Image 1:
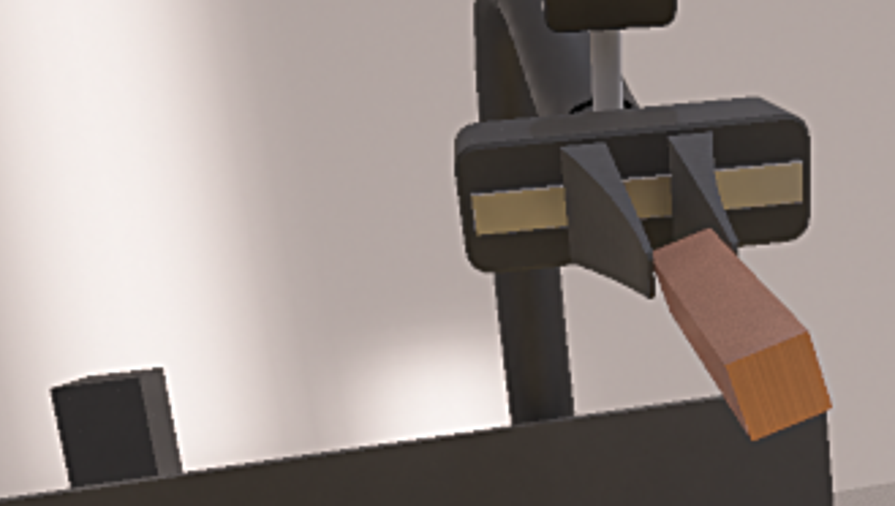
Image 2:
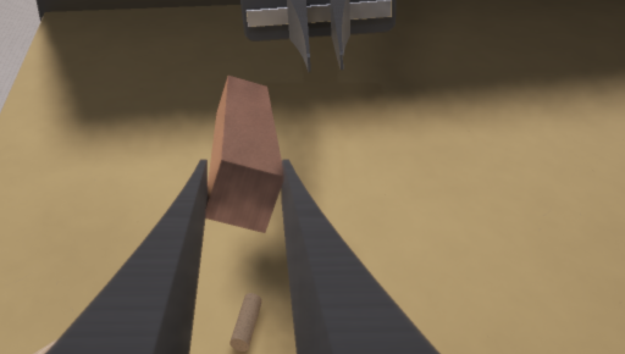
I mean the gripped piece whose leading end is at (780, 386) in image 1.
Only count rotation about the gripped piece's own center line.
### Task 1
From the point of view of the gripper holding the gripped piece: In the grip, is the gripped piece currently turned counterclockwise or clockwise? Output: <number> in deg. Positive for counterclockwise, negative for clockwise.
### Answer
-16
